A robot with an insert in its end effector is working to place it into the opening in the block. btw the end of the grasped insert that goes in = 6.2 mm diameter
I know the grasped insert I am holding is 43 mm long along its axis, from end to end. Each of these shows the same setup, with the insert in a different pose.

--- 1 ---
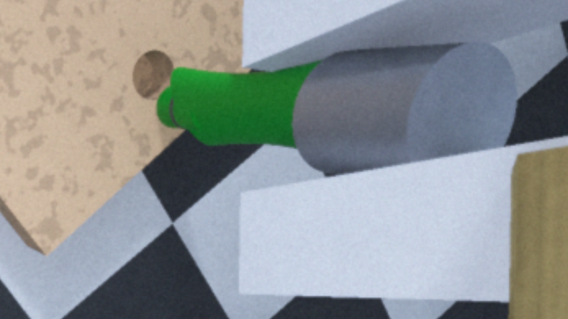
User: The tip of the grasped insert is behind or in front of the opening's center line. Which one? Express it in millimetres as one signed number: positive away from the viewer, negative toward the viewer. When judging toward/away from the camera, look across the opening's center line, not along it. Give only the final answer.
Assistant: 3.5

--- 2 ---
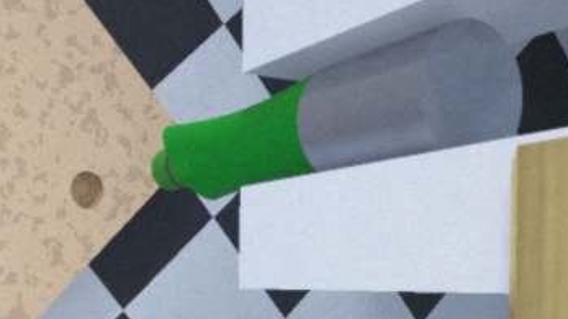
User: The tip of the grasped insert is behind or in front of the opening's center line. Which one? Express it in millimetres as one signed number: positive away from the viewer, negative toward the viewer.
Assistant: 0.0

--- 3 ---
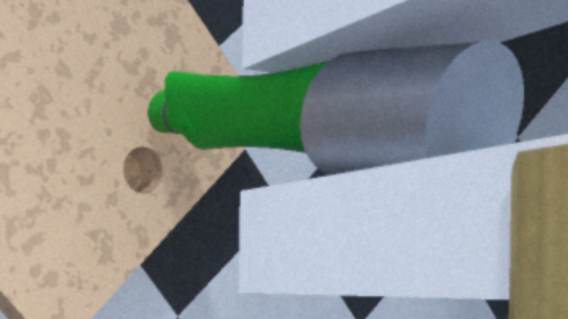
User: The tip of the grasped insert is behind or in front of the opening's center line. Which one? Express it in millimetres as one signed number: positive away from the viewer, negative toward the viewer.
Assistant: 4.9

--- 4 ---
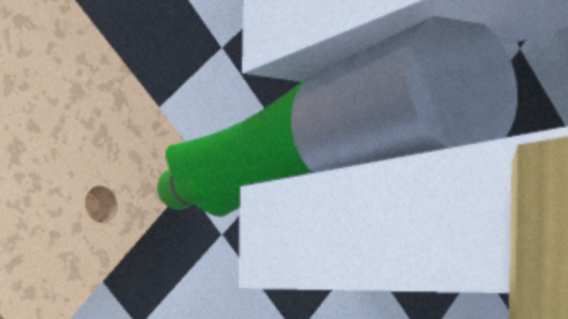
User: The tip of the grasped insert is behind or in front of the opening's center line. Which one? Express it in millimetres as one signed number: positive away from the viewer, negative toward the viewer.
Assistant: -2.5

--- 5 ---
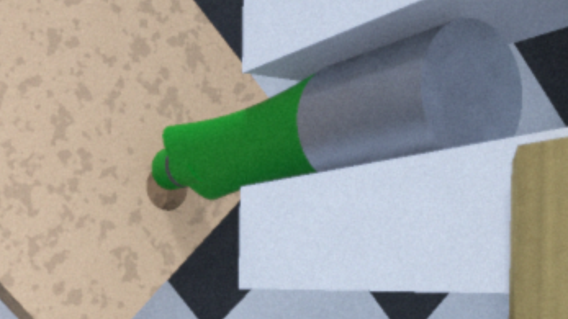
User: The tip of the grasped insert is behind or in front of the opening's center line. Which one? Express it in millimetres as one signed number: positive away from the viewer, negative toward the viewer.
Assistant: 0.8

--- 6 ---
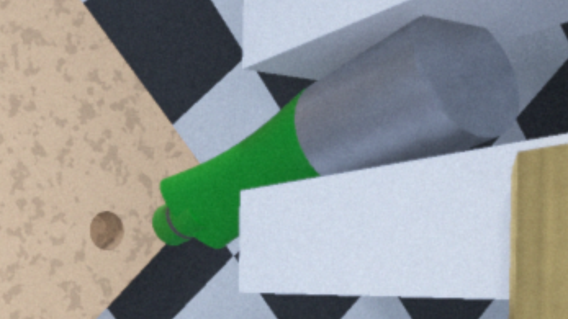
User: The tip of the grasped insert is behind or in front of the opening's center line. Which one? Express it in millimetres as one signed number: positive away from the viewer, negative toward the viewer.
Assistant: -1.3

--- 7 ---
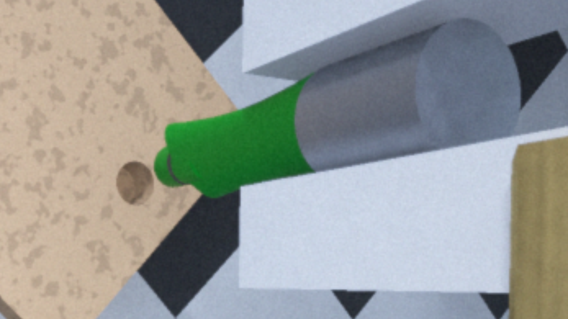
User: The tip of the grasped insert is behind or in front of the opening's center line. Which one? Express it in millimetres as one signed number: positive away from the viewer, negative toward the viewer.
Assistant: 1.9
